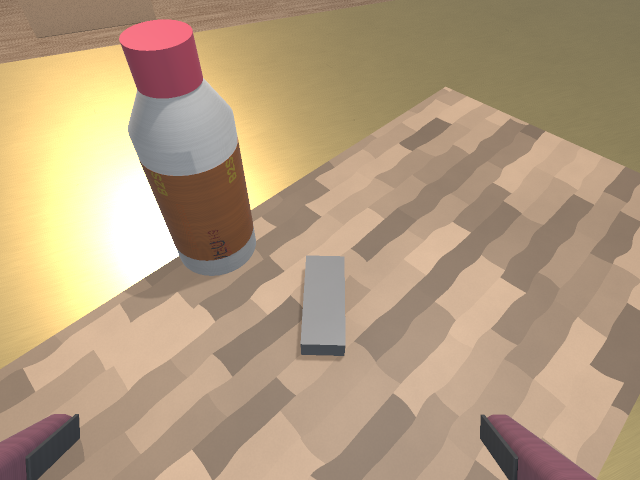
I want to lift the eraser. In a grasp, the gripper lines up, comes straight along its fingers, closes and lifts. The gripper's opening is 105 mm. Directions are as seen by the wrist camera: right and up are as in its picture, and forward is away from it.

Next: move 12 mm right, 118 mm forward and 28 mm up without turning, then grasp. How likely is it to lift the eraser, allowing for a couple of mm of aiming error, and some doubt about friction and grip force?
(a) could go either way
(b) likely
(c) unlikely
a

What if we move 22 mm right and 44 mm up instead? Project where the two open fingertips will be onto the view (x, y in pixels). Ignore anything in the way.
(162, 258) and (561, 259)

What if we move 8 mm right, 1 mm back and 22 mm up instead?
(110, 342) and (513, 342)

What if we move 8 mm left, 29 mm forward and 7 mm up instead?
(106, 364) and (420, 364)
